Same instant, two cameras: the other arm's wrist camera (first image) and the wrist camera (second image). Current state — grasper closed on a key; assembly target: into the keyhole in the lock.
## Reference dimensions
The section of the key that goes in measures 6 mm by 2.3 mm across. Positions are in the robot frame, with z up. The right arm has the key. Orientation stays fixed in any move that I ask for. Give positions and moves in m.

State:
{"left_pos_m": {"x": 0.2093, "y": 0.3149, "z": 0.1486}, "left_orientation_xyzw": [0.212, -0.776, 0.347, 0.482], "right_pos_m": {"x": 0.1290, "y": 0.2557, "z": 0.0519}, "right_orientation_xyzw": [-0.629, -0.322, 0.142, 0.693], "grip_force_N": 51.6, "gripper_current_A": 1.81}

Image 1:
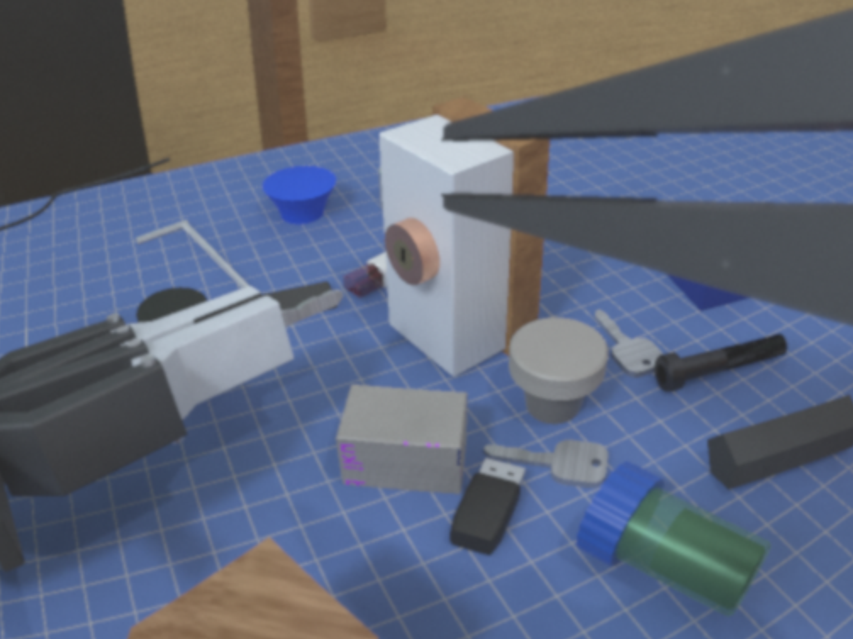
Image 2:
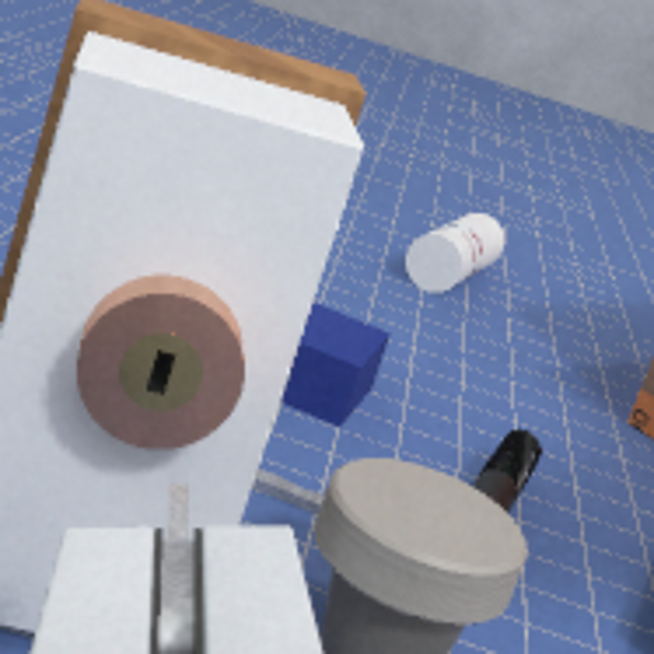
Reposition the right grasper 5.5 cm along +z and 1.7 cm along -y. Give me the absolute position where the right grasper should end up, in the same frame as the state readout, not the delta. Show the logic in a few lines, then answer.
Now at {"x": 0.1290, "y": 0.2557, "z": 0.0519}
Move by {"x": 0.0000, "y": -0.0170, "z": 0.0550}
x: 0.1290 + 0.0000 = 0.1290
y: 0.2557 - 0.0170 = 0.2387
z: 0.0519 + 0.0550 = 0.1069
Final answer: {"x": 0.1290, "y": 0.2387, "z": 0.1069}
